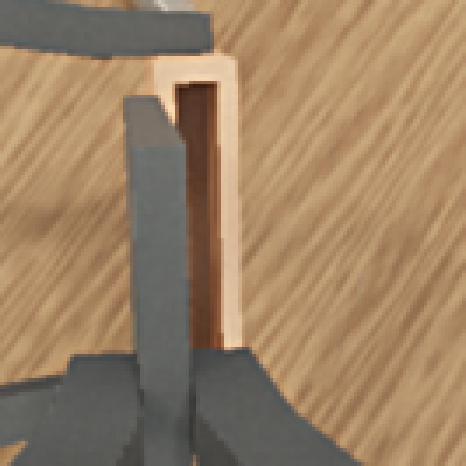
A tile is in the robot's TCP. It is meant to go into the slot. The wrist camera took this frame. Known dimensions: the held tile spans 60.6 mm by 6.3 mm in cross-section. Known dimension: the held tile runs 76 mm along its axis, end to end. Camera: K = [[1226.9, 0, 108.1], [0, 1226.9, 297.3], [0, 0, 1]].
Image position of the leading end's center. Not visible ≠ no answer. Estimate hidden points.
(146, 264)

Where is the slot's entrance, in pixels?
(199, 242)

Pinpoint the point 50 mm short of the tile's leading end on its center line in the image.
(157, 338)

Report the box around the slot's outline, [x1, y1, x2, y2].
[173, 80, 224, 395]

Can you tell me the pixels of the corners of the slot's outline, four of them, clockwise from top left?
(173, 82), (218, 80), (224, 393), (182, 395)

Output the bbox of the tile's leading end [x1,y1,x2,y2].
[122, 94, 168, 423]

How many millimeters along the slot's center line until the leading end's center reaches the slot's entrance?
Can't tell exactly from nearly end-on: about 3 to 28 mm. A side view would settle it.

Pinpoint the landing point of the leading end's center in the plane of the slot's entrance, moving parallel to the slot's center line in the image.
(142, 242)

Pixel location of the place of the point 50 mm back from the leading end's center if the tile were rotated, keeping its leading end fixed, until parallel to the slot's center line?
(157, 338)

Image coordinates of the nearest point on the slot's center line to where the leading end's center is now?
(208, 264)

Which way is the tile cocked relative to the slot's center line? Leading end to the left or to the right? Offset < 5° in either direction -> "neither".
neither

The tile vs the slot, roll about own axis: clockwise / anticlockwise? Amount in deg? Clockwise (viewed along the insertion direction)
0°

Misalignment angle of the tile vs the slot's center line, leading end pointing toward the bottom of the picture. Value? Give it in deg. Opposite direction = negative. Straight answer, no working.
0
